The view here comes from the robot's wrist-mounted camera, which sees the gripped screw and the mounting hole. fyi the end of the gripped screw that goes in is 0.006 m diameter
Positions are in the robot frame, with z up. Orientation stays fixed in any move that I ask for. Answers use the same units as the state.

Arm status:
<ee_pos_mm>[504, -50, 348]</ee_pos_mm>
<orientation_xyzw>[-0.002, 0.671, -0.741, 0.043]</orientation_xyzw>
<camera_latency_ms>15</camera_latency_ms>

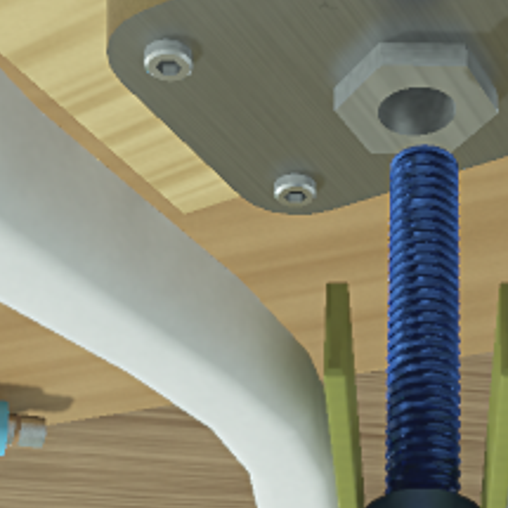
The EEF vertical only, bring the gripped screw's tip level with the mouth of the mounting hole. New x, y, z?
[504, -50, 342]
